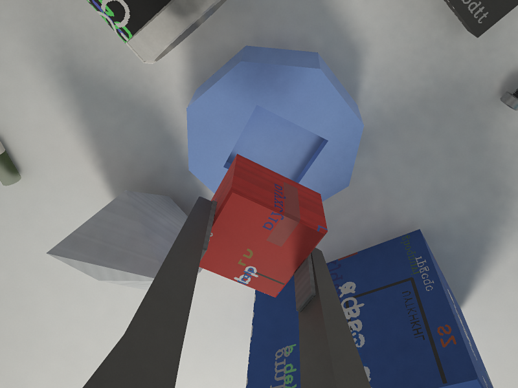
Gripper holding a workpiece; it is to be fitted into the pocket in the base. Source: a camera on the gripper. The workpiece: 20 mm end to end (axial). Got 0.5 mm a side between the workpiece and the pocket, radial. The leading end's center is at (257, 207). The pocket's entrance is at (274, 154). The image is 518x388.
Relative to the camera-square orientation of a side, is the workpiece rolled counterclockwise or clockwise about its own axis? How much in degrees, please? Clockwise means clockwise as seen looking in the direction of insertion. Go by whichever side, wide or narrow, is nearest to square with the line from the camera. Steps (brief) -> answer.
Across its leading end, its midline runs from (219, 190) to (294, 224)
Square to the camera, that would run from (215, 205) to (300, 210)
So it's rolled about 25° clockwise
Answer: Clockwise, 25°
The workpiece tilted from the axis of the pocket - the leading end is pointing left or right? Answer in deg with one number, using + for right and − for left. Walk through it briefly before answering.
Leading end at (257, 207)
20 mm back along its center line: (255, 248)
If it were straight, that would be at (252, 252)
The difference has a component of 2.5 px right
At about 3.68 px/mm, that's 2.5 / 3.68 = 0.7 mm
Its tail end leans asin(0.7 / 20) = 2° that way, so its leading end points left
Answer: -2
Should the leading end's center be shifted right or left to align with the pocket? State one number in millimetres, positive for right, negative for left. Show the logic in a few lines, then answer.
Leading end at (257, 207), pocket at (274, 154)
Gap along the axis ≈ 32.3 mm
Pushed straight in, it lands at (263, 155)
Its miss has a component of 10.2 px left
Scale that way ≈ 2.65 px/mm
Offset = 10.2 / 2.65 = 3.8 mm
Answer: +3.8
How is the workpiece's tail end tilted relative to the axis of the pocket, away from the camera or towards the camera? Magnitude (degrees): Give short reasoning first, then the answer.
Leading end at (257, 207)
20 mm back along its center line: (255, 248)
If it were straight, that would be at (252, 252)
The difference has a component of 3.7 px towards the camera
At about 2.66 px/mm, that's 3.7 / 2.66 = 1.4 mm
Its tail end leans asin(1.4 / 20) = 4° that way, so its leading end points away from the camera
Answer: Towards, 4°
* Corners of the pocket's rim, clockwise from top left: (256, 104), (328, 140), (289, 196), (223, 166)
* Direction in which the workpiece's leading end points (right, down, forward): [0.03, -0.53, 0.85]
